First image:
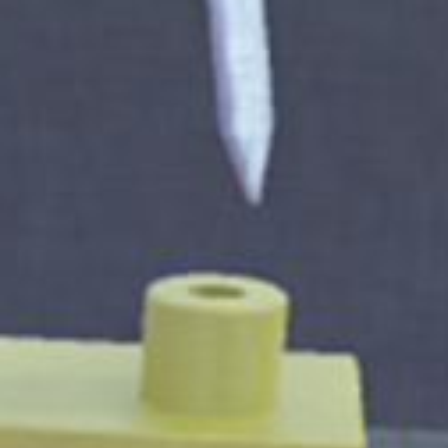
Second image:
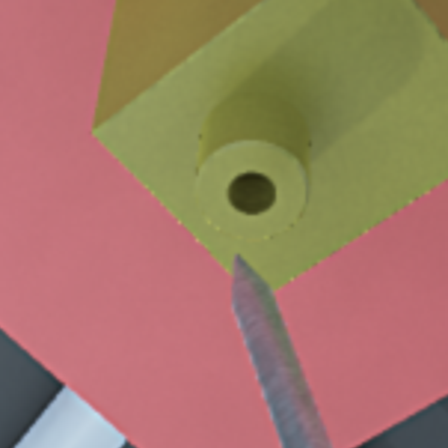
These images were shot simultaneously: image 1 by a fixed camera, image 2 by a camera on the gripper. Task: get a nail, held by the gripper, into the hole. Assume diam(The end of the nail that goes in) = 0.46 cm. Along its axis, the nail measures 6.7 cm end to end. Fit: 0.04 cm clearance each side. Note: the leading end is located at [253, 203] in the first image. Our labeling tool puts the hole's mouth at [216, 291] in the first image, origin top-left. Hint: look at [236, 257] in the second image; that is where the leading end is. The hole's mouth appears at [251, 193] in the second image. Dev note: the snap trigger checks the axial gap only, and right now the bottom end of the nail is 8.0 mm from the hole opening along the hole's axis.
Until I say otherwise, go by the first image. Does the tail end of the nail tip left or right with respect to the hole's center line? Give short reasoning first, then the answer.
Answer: Leading end at [253, 203]
10 mm back along its center line: [243, 90]
If it were straight, that would be at [262, 91]
The difference has a component of 19.3 px left
At about 11.39 px/mm, that's 19.3 / 11.39 = 1.7 mm
Its tail end leans asin(1.7 / 10) = 10° that way, so its leading end points right
Final answer: Left
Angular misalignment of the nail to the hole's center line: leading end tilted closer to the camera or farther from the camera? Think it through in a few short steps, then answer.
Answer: If it were straight, the nail would be seen about 77° from end-on
It's seen about 91° from end-on
Its tail end leans 91 - 77 = 14° farther from the camera, so its leading end points closer to the camera
Final answer: Closer
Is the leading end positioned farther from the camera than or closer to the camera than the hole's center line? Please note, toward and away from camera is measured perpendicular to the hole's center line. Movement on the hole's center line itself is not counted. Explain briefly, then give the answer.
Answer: The first image: leading end at [253, 203], hole at [216, 291]
The second image: leading end at [236, 257], hole at [251, 193]
Let g be the gap along the axis, d the offset away from the first image's camera, and s the offset to the right in the first image
s ≈ 2.6 mm
In the first image it looks 8.0 mm out along the axis: 0.97 g + 0.24 d = 8.0
In the second image it looks -1.2 mm across the axis (right is positive): 0.66 d - 0.75 s = -1.2
Solving: g = 8.0 mm, d = 1.1 mm
Final answer: Farther
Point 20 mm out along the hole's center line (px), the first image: [233, 69]
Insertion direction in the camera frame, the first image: [-0.01, 0.92, 0.39]
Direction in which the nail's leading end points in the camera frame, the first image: [0.12, 0.98, 0.14]
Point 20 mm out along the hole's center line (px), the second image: [245, 307]
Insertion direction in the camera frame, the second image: [0.05, -0.73, 0.68]
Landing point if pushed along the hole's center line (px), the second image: [239, 213]
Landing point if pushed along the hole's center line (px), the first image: [246, 290]
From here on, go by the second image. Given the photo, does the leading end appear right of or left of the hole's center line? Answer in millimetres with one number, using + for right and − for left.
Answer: -1.2
